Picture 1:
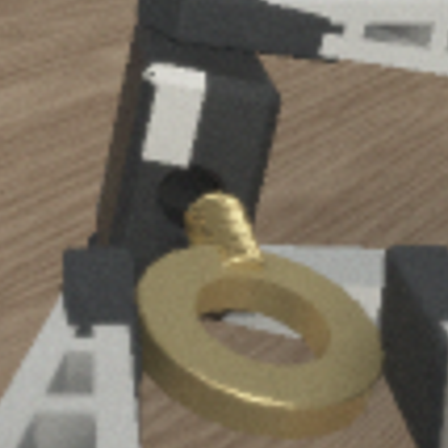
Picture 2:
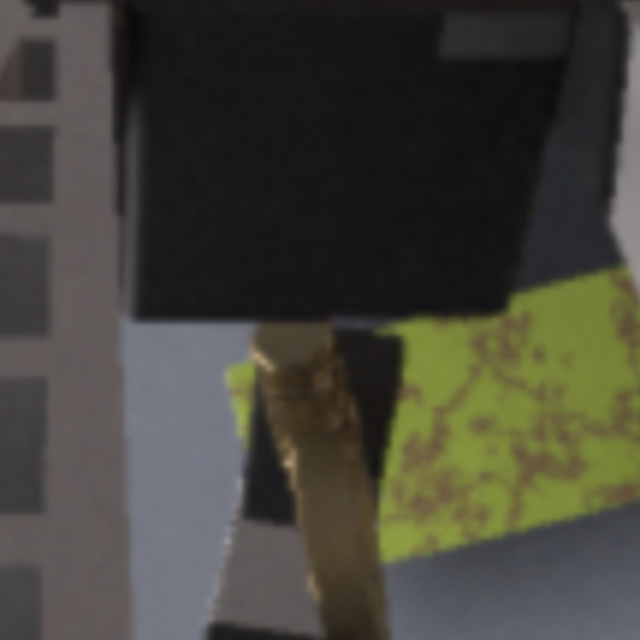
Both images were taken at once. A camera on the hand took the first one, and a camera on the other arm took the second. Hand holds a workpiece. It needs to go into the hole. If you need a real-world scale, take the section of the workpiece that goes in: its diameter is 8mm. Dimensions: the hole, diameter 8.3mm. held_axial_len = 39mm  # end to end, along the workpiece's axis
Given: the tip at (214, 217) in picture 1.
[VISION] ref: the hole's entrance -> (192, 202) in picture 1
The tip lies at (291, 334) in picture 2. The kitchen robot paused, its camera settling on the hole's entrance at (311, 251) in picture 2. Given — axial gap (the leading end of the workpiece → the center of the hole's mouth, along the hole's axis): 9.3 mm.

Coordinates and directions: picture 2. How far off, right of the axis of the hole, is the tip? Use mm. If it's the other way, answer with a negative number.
-1

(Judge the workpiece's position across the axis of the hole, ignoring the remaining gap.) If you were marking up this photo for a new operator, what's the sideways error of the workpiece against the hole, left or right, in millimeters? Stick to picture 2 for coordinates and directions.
Left, 1 mm

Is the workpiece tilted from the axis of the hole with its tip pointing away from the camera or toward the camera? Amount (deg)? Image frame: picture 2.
Away, 9 deg

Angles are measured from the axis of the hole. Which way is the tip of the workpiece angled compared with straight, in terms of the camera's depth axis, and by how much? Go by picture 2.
Away from the camera, 9°

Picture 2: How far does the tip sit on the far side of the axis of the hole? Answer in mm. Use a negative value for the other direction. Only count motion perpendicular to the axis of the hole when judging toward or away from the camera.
-2
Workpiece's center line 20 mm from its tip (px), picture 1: (249, 315)
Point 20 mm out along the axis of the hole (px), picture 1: (203, 251)
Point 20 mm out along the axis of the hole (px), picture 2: (293, 386)
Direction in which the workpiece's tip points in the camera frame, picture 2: [-0.26, -0.83, -0.50]
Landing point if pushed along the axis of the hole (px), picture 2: (299, 269)
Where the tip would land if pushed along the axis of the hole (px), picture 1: (208, 196)

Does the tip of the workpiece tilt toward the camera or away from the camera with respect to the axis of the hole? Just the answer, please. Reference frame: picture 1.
Toward
